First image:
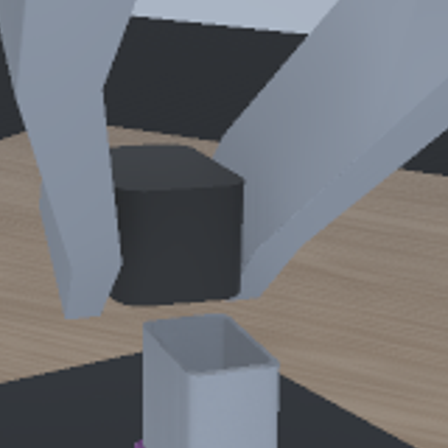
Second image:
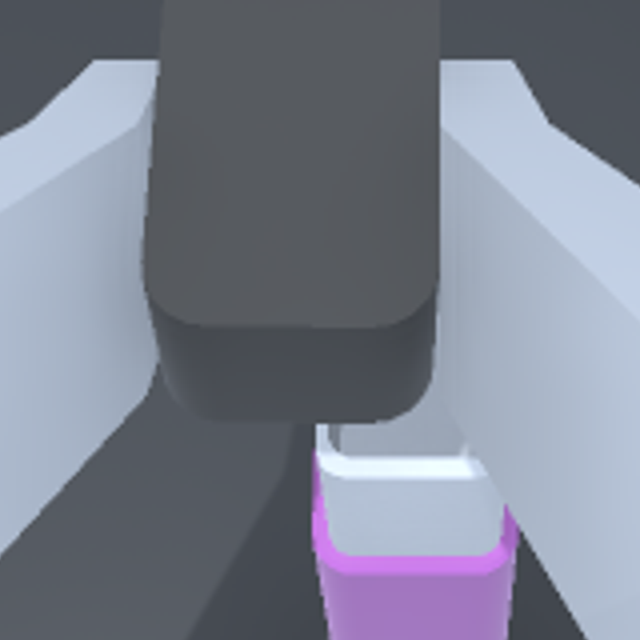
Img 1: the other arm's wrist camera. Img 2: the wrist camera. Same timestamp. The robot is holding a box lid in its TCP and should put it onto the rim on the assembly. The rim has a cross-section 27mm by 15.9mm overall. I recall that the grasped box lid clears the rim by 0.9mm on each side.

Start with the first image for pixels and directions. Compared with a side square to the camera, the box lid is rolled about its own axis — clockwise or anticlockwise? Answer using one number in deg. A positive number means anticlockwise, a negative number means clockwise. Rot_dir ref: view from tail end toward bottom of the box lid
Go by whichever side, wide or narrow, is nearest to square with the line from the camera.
+19
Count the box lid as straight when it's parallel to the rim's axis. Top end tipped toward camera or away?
away
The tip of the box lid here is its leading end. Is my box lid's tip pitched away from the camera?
No.
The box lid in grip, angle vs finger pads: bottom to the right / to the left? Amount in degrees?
2° left
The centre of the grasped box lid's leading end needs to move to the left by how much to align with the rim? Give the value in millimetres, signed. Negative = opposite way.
-9.2
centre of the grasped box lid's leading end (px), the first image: [153, 275]
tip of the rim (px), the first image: [208, 343]
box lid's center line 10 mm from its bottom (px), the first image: [154, 216]
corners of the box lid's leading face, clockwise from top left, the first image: [65, 255], [182, 246], [249, 298], [121, 309]
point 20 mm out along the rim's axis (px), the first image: [210, 227]
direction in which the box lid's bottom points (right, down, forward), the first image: [-0.01, 0.93, 0.36]
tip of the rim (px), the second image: [413, 323]
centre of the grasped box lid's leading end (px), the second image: [303, 235]
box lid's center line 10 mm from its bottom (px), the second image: [299, 177]
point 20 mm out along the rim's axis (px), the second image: [410, 223]
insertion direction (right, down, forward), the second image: [0.00, 0.52, 0.86]
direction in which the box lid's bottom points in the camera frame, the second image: [-0.03, 0.54, 0.84]
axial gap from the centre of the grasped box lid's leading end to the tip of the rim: 11.9 mm
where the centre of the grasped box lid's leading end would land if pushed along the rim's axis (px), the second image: [311, 293]
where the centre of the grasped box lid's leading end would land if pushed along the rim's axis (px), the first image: [153, 343]
